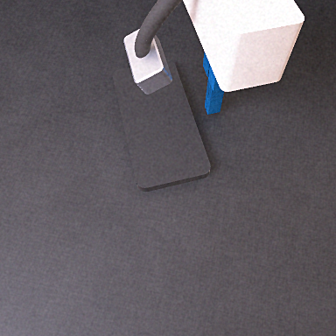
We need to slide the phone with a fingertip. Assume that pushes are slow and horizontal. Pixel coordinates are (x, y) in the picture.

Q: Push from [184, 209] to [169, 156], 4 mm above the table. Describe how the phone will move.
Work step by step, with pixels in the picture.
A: In the picture, it goes mostly up.
The center of mass is at [157, 119].
The push's line passes through the center of mass.
Pushing up, through the center of mass, slides it with almost no turn.
Answer: It slides along with almost no turn.
